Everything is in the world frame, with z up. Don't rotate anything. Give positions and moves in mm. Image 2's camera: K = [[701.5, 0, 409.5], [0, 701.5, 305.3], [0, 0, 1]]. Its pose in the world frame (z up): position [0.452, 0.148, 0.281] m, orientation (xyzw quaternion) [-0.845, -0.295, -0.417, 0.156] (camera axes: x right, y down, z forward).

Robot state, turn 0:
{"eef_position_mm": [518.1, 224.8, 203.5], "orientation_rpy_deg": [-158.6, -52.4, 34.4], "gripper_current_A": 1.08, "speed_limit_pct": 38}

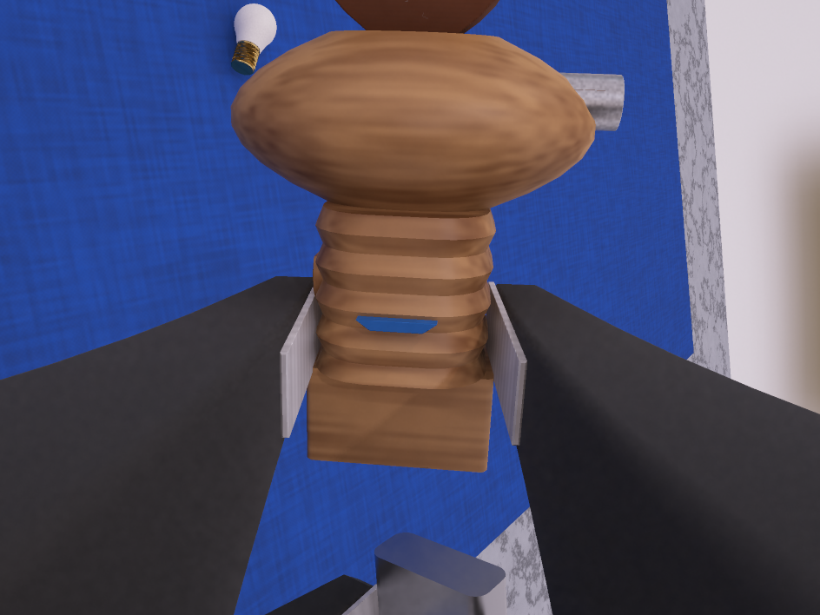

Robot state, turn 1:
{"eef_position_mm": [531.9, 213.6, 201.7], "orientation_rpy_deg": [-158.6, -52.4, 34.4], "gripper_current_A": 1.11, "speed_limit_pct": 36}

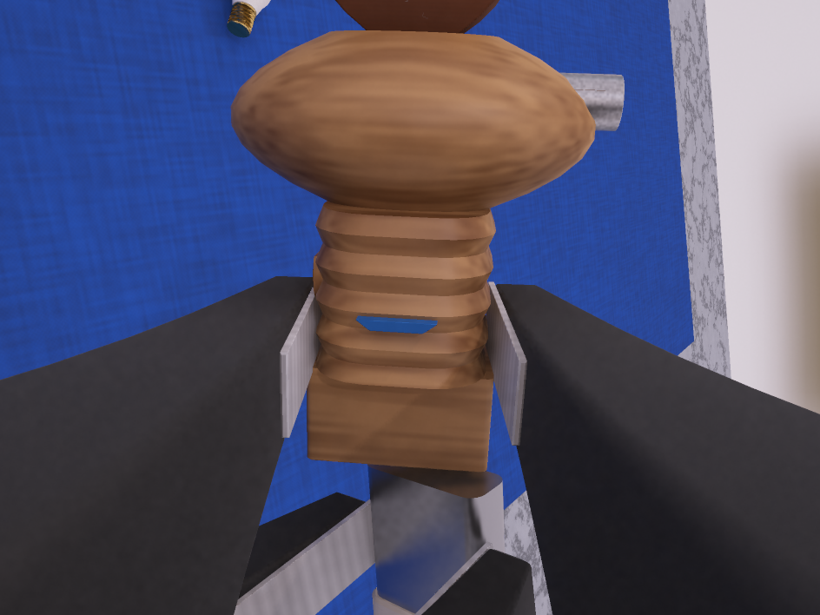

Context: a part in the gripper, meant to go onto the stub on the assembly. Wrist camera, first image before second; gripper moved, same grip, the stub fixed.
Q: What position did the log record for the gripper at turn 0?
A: [518.1, 224.8, 203.5]
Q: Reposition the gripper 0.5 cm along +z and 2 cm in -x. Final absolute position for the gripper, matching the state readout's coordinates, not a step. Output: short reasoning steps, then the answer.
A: Now at [531.9, 213.6, 201.7]
Move by [-20.0, 0.0, 5.0]
x: 531.9 - 20.0 = 511.9
y: 213.6 + 0.0 = 213.6
z: 201.7 + 5.0 = 206.7
Final answer: [511.9, 213.6, 206.7]
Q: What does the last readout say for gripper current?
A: 1.11 A
